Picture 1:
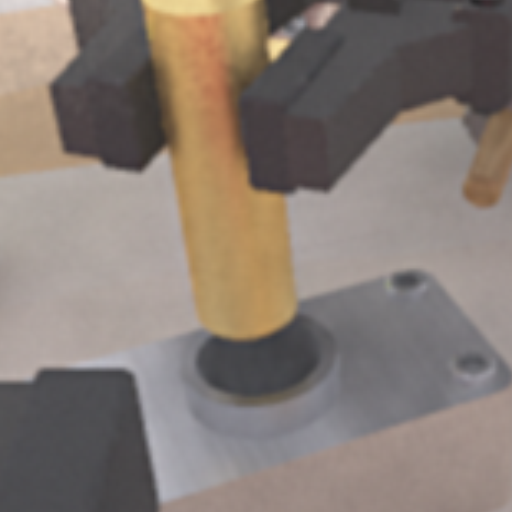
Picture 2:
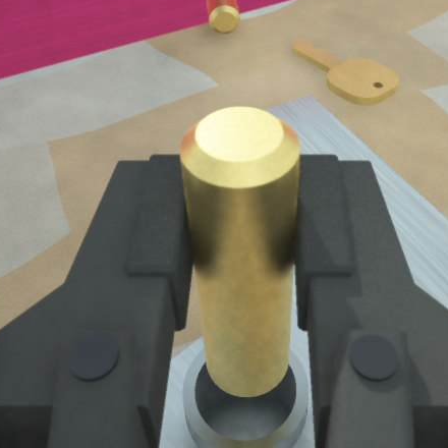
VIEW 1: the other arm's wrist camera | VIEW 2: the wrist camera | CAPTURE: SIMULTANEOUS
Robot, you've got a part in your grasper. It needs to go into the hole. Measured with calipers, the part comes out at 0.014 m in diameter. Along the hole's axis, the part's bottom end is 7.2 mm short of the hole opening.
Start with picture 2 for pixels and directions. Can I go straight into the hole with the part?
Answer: Yes. It's lined up and straight, so slide it straight in.
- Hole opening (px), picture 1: (259, 355)
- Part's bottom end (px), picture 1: (248, 318)
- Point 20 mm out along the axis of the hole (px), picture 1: (243, 240)
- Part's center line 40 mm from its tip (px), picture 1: (211, 55)
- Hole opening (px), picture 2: (245, 387)
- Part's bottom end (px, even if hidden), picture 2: (247, 362)
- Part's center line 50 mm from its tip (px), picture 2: (239, 134)
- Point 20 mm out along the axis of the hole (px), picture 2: (243, 324)
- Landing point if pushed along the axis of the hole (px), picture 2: (248, 384)
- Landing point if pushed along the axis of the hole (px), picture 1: (253, 358)
